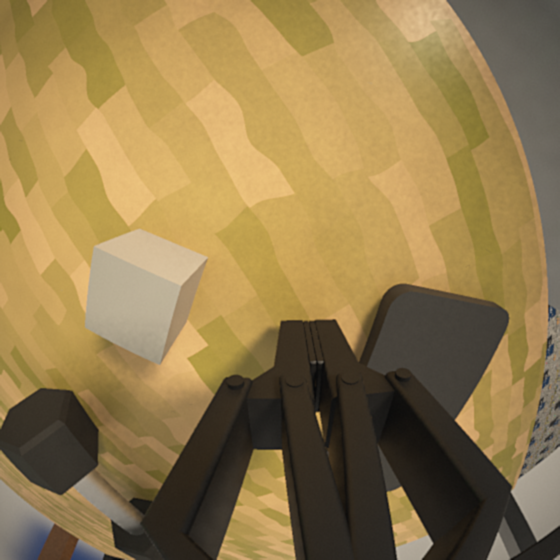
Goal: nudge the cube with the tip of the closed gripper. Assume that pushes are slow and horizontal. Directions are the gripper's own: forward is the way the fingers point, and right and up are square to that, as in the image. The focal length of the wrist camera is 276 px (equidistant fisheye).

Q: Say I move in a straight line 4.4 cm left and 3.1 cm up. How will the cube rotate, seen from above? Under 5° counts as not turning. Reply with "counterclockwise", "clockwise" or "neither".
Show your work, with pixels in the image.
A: The push goes from (307, 344) to (188, 271).
In the image, it goes mostly left.
The center of mass is at (146, 291). Projected to the push's height, it's at (155, 283).
The push's line passes above the center of mass.
Pushing left, above the center of mass, turns it counterclockwise.
Answer: counterclockwise
